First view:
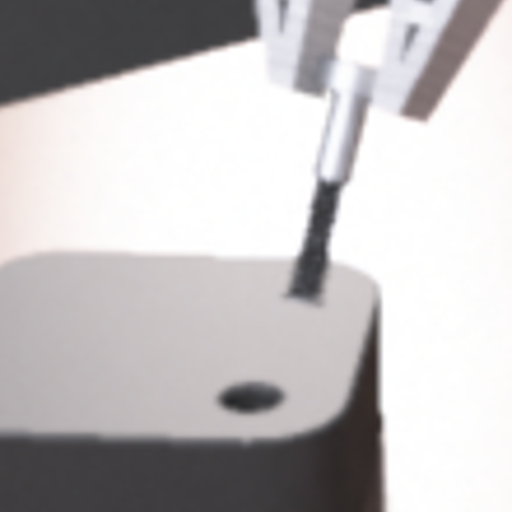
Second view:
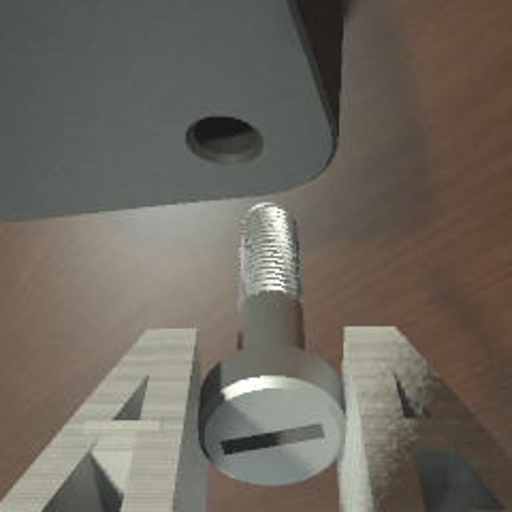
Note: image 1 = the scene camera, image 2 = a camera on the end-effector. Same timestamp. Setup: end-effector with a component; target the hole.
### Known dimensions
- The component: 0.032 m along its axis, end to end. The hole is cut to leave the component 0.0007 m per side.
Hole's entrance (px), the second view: [224, 141]
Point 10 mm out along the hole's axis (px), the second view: [214, 210]
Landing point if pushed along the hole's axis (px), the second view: [279, 129]
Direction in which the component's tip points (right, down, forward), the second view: [0.04, -0.66, 0.75]
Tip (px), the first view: [301, 302]
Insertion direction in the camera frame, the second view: [0.11, -0.93, 0.36]
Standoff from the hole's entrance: 13.3 mm
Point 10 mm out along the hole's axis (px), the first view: [249, 328]
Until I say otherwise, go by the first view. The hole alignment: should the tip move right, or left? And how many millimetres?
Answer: Left, 7.1 mm
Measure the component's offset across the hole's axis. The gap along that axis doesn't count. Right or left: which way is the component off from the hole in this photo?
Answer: It's off to the right.
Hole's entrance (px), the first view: [251, 397]
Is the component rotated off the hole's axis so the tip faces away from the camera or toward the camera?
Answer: Toward
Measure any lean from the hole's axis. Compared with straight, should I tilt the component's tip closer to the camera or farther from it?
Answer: Farther from the camera.
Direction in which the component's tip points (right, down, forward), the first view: [-0.23, 0.95, -0.20]
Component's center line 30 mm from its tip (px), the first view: [355, 79]
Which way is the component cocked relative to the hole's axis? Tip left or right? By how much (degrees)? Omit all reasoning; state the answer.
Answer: Left, 16 deg
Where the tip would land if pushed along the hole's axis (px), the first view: [304, 395]
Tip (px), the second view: [269, 225]
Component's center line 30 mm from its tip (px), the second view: [272, 419]
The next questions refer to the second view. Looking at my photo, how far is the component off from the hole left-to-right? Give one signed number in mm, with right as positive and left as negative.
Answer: +6.1 mm
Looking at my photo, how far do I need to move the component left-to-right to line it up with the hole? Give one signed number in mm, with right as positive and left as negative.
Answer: -6.1 mm
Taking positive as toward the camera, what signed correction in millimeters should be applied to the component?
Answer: -3.5 mm
